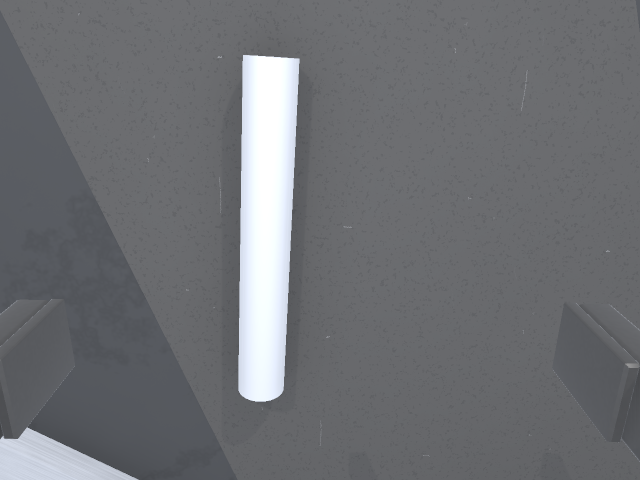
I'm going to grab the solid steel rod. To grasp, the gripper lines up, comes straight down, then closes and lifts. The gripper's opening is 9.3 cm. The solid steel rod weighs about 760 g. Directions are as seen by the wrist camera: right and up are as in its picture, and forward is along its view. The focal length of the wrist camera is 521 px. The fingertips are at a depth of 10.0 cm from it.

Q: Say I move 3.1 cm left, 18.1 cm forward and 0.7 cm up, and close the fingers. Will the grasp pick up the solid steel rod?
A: Yes
